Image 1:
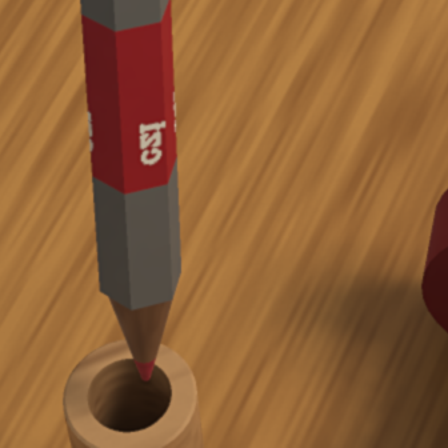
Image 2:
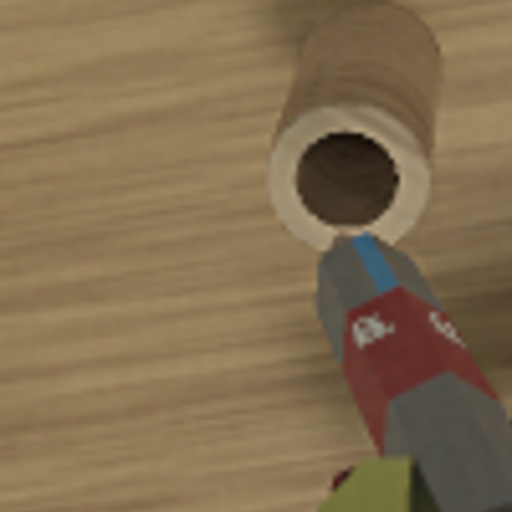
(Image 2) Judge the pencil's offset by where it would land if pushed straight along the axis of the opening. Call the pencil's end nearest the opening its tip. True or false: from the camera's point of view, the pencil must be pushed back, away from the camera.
False
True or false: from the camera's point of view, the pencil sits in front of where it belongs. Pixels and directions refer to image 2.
False
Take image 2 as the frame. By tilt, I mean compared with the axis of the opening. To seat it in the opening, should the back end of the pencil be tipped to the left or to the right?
left
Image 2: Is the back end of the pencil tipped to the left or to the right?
right
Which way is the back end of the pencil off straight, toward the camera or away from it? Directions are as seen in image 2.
Toward the camera, by 9°.
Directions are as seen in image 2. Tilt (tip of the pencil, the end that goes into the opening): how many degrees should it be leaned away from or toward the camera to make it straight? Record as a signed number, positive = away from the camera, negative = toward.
-9°
